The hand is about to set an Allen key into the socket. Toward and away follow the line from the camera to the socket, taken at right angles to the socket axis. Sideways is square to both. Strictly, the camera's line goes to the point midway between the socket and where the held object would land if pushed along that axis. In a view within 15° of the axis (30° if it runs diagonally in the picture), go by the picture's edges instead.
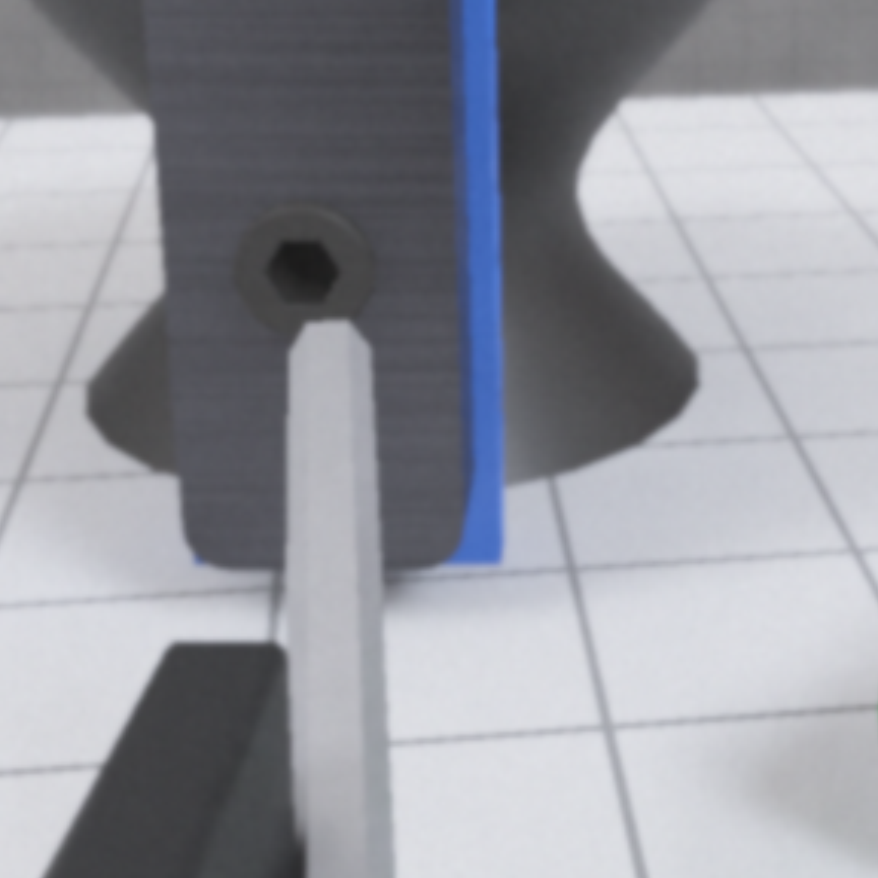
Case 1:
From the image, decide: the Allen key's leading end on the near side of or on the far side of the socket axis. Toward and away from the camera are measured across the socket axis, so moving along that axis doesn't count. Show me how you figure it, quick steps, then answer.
Tip at (329, 347), socket at (302, 274)
Gap along the axis ≈ 24.9 mm
Pushed straight in, it lands at (381, 227)
Its miss has a component of 74.9 px to the near side
Scale that way ≈ 12.67 px/mm
Offset = 74.9 / 12.67 = 5.9 mm
Answer: near side
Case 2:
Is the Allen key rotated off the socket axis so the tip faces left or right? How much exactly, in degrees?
left, 14 deg
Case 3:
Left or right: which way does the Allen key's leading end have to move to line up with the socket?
left
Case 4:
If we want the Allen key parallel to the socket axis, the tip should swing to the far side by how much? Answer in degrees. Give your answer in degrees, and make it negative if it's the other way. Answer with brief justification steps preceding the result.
Tip at (329, 347)
30 mm back along its center line: (336, 703)
If it were straight, that would be at (231, 577)
The difference has a component of 87.7 px to the far side
At about 18.82 px/mm, that's 87.7 / 18.82 = 4.7 mm
Its back end leans asin(4.7 / 30) = 9° that way, so its tip points to the near side
Answer: +9
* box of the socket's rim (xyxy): [266, 242, 339, 305]
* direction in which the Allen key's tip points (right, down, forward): [-0.15, -0.51, 0.85]
